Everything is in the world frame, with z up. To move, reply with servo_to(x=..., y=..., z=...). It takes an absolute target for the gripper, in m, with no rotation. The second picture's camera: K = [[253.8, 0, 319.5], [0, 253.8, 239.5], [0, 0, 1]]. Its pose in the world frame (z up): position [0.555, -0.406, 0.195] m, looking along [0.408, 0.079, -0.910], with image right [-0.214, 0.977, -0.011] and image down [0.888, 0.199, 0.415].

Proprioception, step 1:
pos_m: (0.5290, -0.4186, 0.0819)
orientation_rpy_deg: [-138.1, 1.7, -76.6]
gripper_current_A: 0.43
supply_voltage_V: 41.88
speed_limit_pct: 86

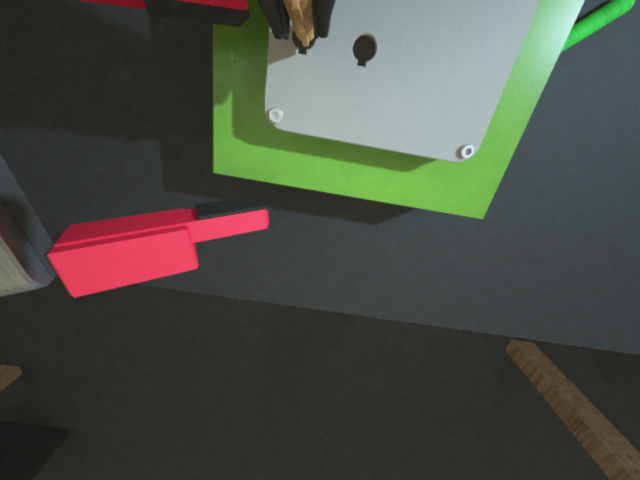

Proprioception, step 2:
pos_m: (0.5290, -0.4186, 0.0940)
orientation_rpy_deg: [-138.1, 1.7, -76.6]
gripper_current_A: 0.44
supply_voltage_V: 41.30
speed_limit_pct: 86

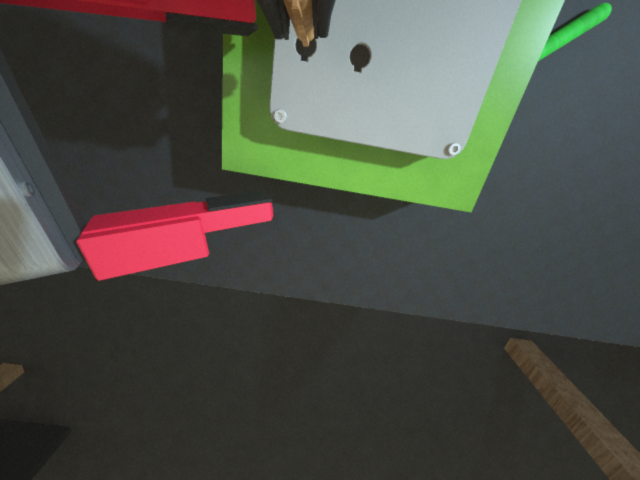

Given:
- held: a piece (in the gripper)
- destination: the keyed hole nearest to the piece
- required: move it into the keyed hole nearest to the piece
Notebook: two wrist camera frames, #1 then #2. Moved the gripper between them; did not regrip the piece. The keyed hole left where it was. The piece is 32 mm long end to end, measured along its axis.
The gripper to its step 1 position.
servo_to(x=0.5290, y=-0.4186, z=0.0819)

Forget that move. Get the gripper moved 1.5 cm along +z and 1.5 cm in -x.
servo_to(x=0.5140, y=-0.4186, z=0.1090)
